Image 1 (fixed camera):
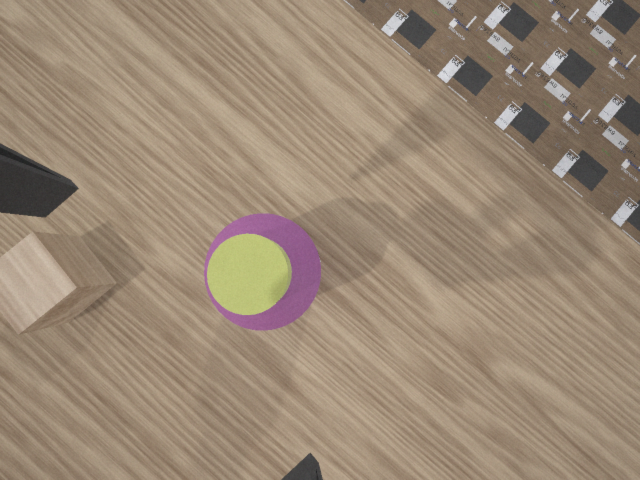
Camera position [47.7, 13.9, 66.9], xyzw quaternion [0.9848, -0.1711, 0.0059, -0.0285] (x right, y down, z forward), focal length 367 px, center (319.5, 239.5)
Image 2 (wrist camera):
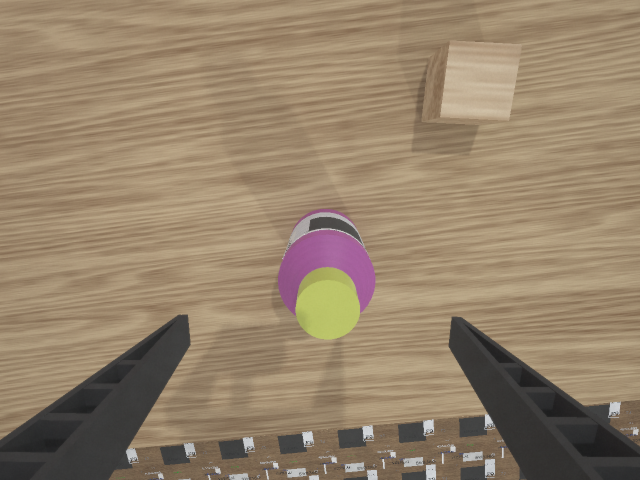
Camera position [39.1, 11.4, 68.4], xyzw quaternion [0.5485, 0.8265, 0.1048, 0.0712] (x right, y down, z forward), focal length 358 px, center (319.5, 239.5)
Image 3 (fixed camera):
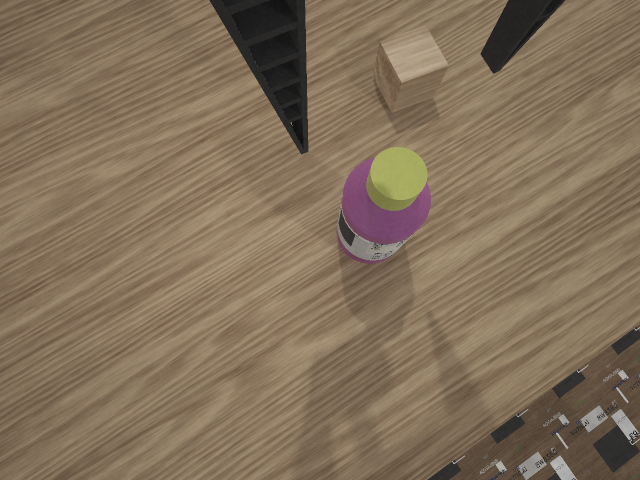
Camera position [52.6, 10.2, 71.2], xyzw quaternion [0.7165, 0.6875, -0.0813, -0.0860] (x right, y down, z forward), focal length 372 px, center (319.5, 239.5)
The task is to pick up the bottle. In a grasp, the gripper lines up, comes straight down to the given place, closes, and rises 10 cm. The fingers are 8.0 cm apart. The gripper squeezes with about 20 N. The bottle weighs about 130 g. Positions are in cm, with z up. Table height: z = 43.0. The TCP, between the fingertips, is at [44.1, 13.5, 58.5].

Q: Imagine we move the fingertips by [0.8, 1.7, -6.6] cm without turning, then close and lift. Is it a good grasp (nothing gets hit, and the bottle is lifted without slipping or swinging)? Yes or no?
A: Yes

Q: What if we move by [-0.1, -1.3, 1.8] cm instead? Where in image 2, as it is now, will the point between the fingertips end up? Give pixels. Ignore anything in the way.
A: [273, 344]

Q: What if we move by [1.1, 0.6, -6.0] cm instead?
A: [322, 292]
